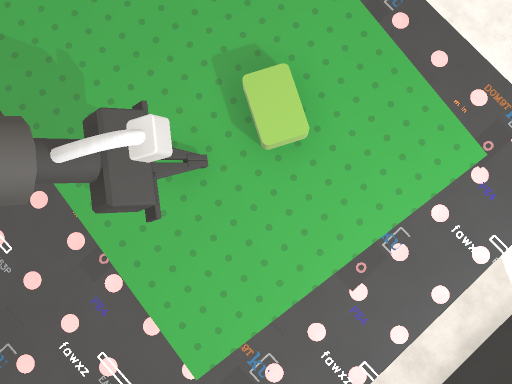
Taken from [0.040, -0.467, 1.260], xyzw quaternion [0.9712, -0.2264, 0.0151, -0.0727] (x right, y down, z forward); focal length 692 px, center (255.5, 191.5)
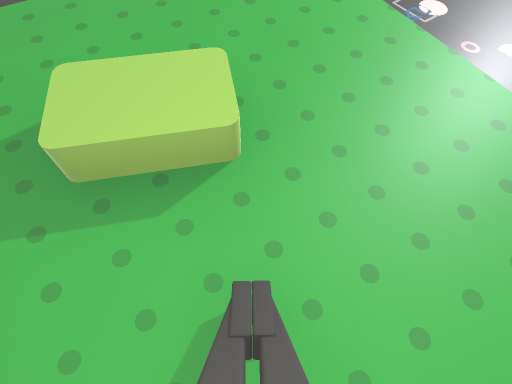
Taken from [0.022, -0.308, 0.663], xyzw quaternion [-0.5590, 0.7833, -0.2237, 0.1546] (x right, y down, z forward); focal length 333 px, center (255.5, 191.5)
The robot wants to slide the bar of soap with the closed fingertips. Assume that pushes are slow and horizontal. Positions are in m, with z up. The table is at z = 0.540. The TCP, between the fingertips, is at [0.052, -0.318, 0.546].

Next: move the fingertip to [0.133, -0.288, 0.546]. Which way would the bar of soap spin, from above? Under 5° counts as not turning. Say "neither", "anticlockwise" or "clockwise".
clockwise

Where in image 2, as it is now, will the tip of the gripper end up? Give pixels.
[133, 143]

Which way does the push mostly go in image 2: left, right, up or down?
up

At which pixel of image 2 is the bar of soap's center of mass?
[148, 111]

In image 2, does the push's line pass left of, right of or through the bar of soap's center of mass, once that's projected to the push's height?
Left of it
